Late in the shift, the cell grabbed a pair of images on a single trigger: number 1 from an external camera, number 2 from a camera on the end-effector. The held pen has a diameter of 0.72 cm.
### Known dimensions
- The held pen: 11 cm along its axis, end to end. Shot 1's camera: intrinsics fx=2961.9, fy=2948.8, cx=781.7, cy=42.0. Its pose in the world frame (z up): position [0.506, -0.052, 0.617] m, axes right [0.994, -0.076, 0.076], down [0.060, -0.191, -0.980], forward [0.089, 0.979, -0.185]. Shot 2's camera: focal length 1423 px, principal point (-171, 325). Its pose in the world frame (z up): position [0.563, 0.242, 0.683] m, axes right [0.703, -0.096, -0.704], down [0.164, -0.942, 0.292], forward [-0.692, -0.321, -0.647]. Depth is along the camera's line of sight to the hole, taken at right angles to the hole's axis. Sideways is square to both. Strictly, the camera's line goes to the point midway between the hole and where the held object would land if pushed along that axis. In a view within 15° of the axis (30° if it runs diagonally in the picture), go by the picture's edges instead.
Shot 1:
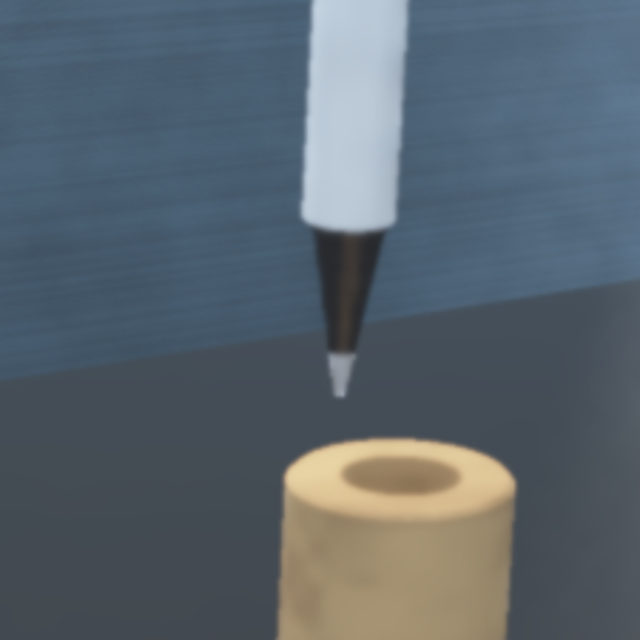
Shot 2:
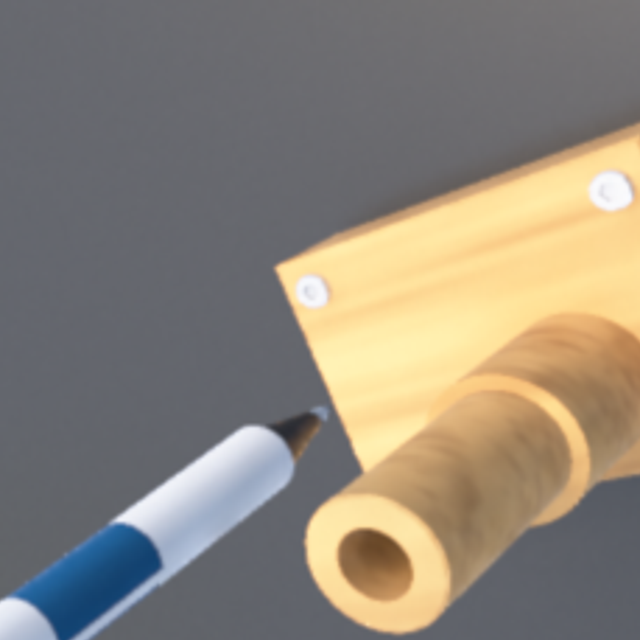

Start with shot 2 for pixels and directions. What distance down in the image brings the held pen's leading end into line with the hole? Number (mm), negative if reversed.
16.3
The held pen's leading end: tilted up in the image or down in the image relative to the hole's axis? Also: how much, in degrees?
up, 1°
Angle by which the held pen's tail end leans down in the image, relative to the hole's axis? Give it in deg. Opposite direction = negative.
1
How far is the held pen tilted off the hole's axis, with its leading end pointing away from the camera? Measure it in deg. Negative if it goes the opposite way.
-1
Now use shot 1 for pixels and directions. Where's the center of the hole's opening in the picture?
(401, 475)
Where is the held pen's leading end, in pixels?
(339, 395)
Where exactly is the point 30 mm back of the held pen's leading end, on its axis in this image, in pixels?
(359, 30)
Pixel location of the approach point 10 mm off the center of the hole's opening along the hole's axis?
(408, 346)
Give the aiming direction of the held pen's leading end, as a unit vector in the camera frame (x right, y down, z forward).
[-0.08, 0.97, 0.21]
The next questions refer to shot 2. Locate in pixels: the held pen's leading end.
(327, 408)
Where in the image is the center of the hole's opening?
(374, 564)
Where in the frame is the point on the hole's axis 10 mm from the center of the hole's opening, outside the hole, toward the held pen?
(332, 601)
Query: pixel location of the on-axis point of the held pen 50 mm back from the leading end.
(63, 607)
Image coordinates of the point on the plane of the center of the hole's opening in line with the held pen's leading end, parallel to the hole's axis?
(328, 407)
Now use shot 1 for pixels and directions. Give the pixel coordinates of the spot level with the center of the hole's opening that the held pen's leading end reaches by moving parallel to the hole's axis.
(339, 397)
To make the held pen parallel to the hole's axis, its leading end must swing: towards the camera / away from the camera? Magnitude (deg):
towards, 2°
